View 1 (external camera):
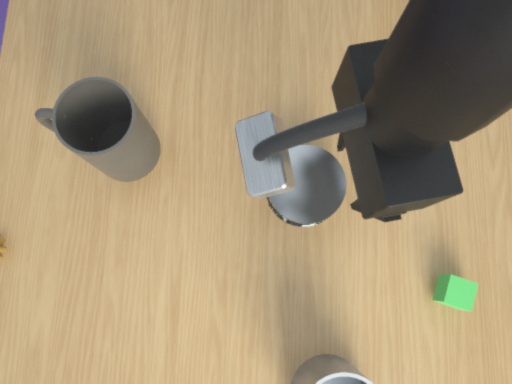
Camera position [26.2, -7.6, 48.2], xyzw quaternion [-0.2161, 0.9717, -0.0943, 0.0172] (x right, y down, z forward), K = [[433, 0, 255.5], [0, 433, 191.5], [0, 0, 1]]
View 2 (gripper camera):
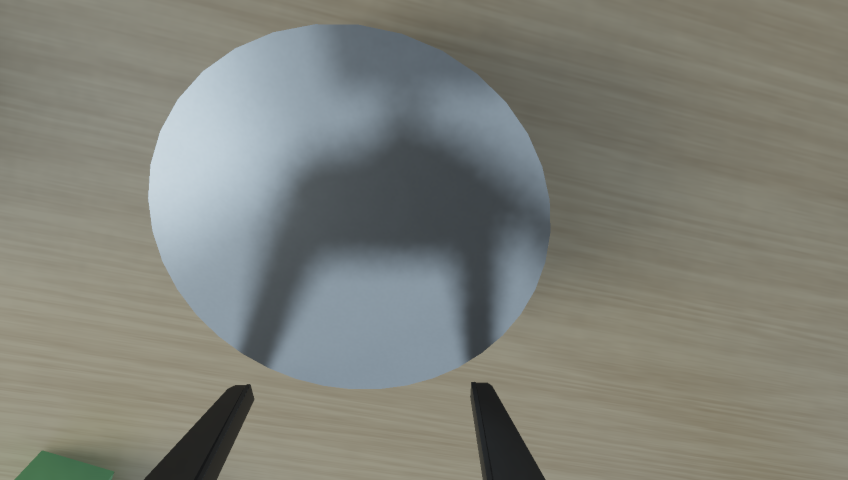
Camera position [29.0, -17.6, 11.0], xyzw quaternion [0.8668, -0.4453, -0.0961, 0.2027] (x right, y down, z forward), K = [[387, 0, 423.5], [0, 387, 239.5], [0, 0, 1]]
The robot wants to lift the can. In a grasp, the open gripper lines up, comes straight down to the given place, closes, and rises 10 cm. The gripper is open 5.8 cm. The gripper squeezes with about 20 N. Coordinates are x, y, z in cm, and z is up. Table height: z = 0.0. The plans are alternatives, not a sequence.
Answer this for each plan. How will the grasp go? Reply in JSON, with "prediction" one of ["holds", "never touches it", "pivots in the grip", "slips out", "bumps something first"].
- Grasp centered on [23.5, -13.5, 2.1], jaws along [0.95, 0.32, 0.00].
{"prediction": "never touches it"}
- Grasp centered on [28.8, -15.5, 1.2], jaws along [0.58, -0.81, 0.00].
{"prediction": "never touches it"}
